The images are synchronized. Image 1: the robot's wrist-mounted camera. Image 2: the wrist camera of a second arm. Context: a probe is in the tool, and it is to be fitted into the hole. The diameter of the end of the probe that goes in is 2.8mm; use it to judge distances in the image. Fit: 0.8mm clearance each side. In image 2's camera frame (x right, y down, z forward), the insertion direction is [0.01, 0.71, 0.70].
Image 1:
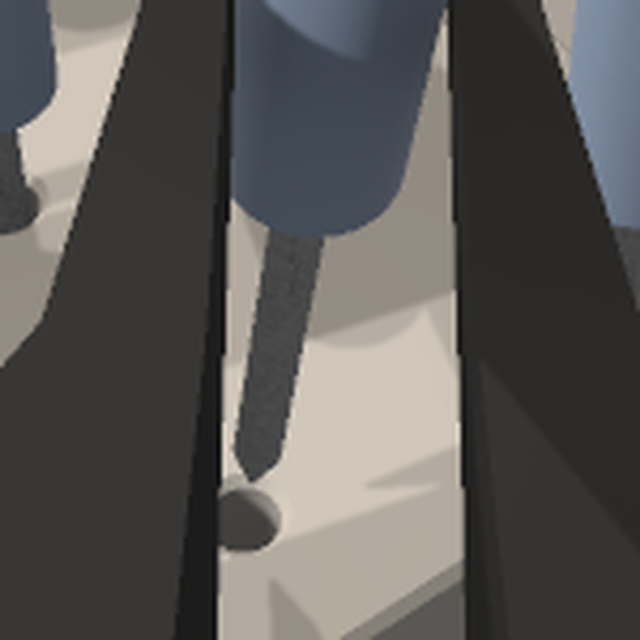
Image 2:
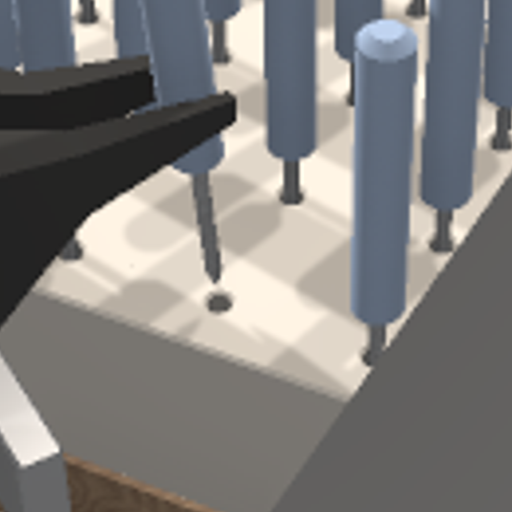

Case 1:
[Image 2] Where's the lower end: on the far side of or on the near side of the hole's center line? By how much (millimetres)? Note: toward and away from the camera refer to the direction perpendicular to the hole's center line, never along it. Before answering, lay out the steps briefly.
Image 2: lower end at (216, 285), hole at (219, 302)
Image 1: lower end at (252, 480), hole at (244, 514)
Let g be the gap along the axis, d the offset away from image 2's camera, and s the offset to the right in image 2
s ≈ -0.4 mm
In image 2 it looks 2.8 mm out along the axis: 0.68 g + 0.73 d = 2.8
In image 1 it looks 0.5 mm across the axis (right is positive): -0.86 d + 0.51 s = 0.5
Solving: g = 5.0 mm, d = -0.8 mm
=> near side, 0.8 mm

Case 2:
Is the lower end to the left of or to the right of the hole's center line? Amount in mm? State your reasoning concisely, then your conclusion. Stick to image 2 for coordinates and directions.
Lower end at (216, 285), hole at (219, 302)
Gap along the axis ≈ 5.0 mm
Pushed straight in, it lands at (217, 305)
Its miss has a component of 2.2 px left
Scale that way ≈ 5.93 px/mm
Offset = 2.2 / 5.93 = 0.4 mm
=> left, 0.4 mm

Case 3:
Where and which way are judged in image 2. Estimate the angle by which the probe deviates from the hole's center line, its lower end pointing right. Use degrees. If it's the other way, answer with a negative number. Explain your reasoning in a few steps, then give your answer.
Lower end at (216, 285)
50 mm back along its center line: (186, 91)
If it were straight, that would be at (205, 54)
The difference has a component of 21.1 px left
At about 6.74 px/mm, that's 21.1 / 6.74 = 3.1 mm
Its rear end leans asin(3.1 / 50) = 4° that way, so its lower end points right
=> 4

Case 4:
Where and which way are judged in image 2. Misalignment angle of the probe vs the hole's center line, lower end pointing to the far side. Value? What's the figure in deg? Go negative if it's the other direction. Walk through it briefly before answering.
If it were straight, the probe would be seen about 44° from end-on
It's seen about 35° from end-on
Its rear end leans 44 - 35 = 9° to the near side, so its lower end points to the far side
=> 9
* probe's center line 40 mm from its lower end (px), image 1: (319, 104)
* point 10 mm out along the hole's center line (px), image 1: (239, 422)
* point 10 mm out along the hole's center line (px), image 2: (217, 260)
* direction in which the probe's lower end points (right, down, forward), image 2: [0.06, 0.59, 0.80]
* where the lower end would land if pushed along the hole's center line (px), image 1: (254, 525)
